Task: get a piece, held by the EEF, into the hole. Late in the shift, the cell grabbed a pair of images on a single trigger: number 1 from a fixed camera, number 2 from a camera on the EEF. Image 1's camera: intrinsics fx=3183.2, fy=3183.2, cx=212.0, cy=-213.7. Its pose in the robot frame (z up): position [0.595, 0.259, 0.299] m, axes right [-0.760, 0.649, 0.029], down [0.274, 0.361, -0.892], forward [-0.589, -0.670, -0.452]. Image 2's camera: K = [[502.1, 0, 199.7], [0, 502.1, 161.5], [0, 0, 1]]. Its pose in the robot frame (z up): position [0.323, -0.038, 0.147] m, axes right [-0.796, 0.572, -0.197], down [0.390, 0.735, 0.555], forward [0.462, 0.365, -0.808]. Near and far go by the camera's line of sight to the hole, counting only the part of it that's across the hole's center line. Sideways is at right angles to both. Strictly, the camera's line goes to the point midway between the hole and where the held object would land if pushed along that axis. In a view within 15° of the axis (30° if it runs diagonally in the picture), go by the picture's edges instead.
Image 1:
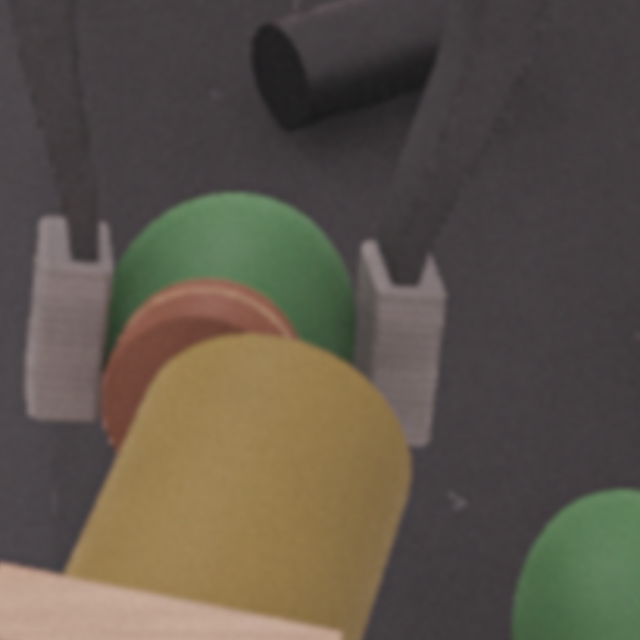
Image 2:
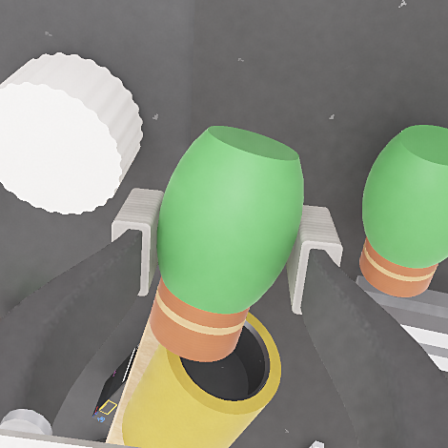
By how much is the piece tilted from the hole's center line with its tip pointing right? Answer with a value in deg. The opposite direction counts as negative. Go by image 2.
+12

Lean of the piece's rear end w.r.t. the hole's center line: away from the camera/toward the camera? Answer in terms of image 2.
away
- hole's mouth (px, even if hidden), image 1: (274, 450)
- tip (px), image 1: (196, 407)
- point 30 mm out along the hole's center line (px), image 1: (332, 299)
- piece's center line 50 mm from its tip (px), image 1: (244, 288)
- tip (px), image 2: (192, 331)
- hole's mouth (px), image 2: (224, 351)
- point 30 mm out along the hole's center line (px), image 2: (272, 282)
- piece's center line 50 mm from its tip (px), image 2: (251, 146)
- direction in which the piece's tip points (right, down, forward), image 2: [-0.27, 0.92, 0.28]
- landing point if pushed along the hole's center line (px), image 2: (187, 339)
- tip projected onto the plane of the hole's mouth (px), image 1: (187, 428)

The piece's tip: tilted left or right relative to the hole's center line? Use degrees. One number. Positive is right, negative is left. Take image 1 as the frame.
+1
